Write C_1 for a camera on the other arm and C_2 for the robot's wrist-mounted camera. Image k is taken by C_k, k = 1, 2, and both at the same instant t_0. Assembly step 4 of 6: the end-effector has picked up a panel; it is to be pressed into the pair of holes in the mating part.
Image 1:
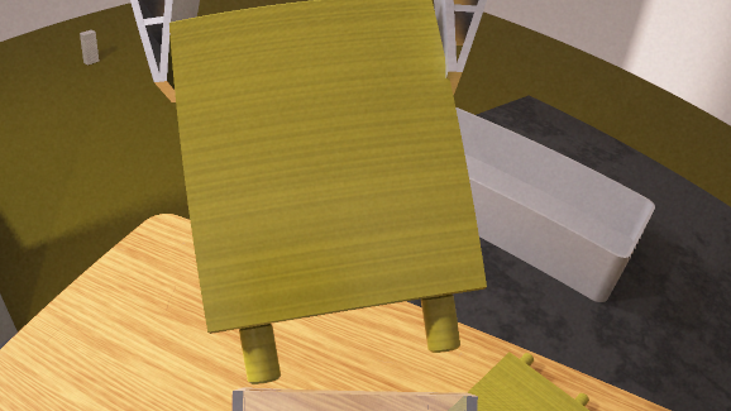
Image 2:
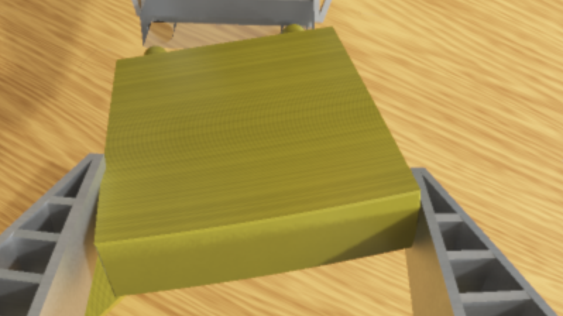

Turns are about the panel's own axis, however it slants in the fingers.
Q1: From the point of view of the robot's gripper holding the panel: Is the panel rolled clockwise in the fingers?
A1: No
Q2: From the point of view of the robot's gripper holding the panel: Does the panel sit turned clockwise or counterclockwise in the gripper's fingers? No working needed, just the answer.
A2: Counterclockwise
